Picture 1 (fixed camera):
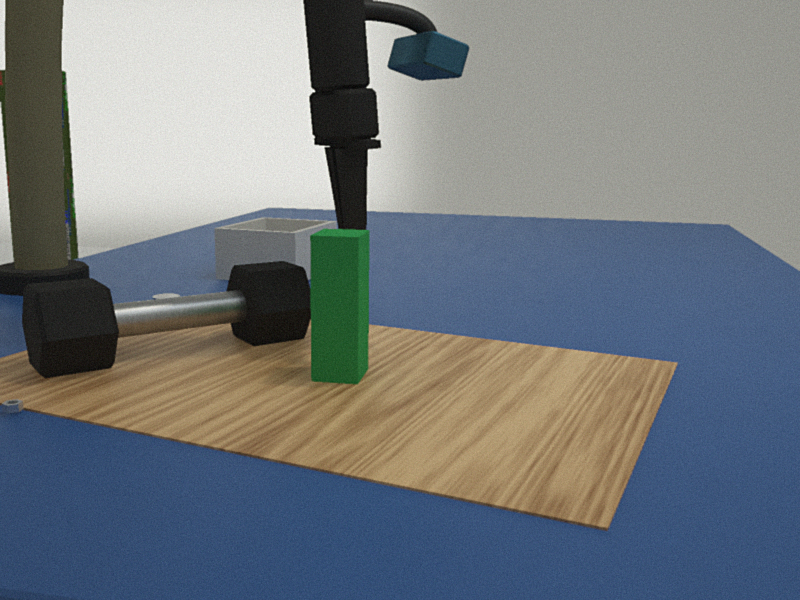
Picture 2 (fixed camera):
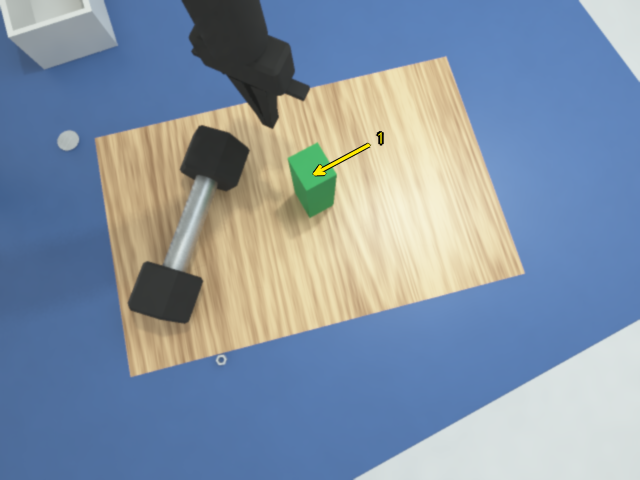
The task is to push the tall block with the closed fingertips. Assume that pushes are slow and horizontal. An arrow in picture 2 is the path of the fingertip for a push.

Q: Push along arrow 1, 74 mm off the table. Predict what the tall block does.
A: It starts to tip over.

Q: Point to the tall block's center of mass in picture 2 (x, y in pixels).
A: [313, 184]
